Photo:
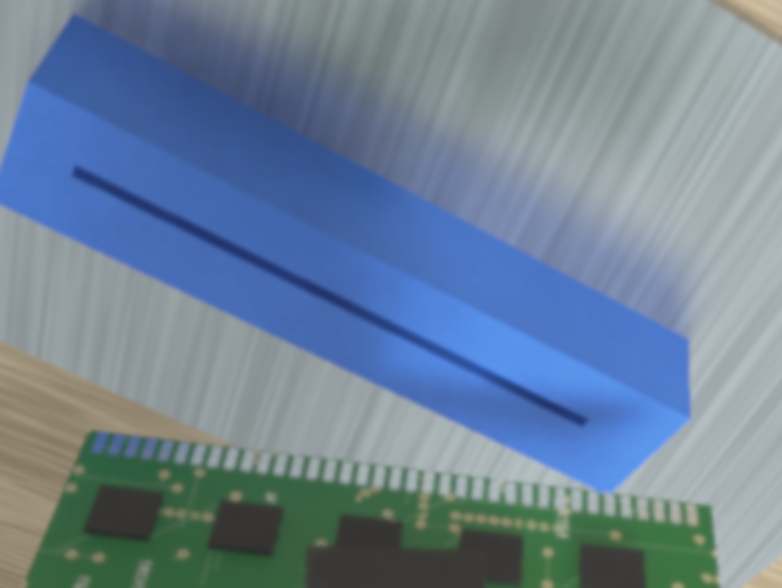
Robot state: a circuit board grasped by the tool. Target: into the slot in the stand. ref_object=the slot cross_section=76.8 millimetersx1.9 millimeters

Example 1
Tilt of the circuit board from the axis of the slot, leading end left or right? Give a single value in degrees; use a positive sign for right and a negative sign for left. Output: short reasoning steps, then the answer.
Leading end at (399, 470)
10 mm back along its center line: (390, 530)
If it were straight, that would be at (386, 533)
The difference has a component of 2.5 px right
At about 8.55 px/mm, that's 2.5 / 8.55 = 0.3 mm
Its rear end leans asin(0.3 / 10) = 2° that way, so its leading end points left
=> -2
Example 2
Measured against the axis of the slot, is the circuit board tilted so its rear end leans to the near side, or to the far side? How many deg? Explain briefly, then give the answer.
If it were straight, the circuit board would be seen about 48° from end-on
It's seen about 44° from end-on
Its rear end leans 48 - 44 = 4° to the near side, so its leading end points to the far side
=> near side, 4°
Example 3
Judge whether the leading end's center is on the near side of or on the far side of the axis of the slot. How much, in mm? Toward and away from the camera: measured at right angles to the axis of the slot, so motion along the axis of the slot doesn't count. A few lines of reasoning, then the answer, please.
Leading end at (399, 470), slot at (345, 304)
Gap along the axis ≈ 24.8 mm
Pushed straight in, it lands at (425, 337)
Its miss has a component of 13.0 px to the far side
Scale that way ≈ 5.57 px/mm
Offset = 13.0 / 5.57 = 2.3 mm
=> far side, 2.3 mm
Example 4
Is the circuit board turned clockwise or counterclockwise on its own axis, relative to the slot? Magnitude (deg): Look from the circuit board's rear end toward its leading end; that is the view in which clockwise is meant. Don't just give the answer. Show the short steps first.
Across its leading end, its midline runs from (103, 434) to (696, 506)
Matched to the slot, that would run from (117, 343) to (645, 582)
So it's rolled about 24° counterclockwise
=> counterclockwise, 24°
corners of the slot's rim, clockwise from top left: (85, 169), (581, 415), (574, 423), (81, 180)
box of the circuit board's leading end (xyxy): [102, 430, 697, 511]
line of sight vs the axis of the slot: 41°
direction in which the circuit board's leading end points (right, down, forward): [0.09, -0.69, 0.72]
